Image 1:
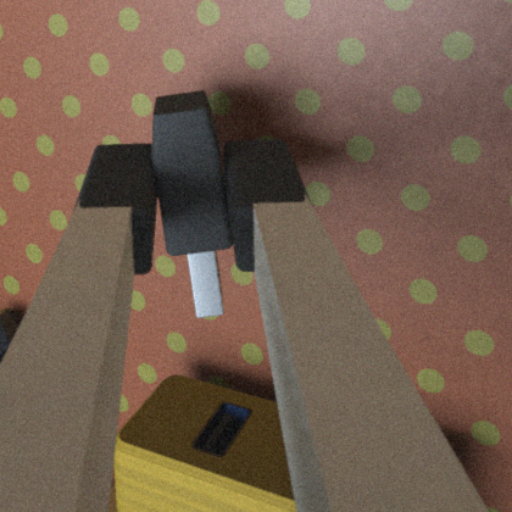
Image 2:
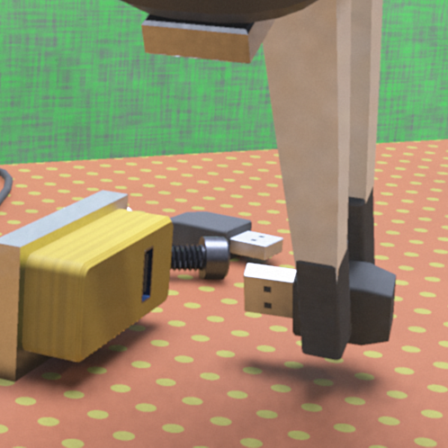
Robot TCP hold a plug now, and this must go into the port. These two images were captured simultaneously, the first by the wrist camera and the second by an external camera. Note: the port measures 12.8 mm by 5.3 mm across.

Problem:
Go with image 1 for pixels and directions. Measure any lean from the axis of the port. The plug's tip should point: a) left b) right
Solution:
a
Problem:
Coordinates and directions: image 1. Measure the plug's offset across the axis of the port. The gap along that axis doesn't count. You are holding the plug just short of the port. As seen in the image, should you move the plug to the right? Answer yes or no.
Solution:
Yes
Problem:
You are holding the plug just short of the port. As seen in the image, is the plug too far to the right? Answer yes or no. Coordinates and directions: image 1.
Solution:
No
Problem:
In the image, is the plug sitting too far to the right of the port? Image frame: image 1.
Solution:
No
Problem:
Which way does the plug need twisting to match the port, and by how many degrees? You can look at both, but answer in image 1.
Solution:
Clockwise, 27°
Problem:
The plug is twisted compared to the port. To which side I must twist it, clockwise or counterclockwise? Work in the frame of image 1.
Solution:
Clockwise
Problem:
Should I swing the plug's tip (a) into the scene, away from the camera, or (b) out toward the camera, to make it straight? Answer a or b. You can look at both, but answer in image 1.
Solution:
a
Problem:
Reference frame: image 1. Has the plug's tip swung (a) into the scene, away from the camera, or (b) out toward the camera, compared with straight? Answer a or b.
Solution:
b
